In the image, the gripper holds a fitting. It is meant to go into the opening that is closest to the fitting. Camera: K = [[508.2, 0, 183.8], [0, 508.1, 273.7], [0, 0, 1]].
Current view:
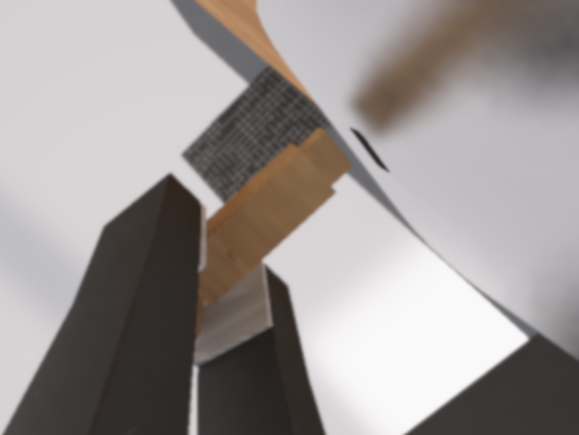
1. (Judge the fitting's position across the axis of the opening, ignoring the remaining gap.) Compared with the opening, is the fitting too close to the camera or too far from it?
Too far
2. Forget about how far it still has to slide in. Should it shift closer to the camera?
Yes
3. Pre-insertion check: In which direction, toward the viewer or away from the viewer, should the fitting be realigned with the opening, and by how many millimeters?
Toward the viewer, 3 mm
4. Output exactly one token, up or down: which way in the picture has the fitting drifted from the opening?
up
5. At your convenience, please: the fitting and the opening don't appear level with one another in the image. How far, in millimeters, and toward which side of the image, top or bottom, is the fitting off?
Toward the top, 5 mm
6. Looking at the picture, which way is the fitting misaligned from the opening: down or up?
Up
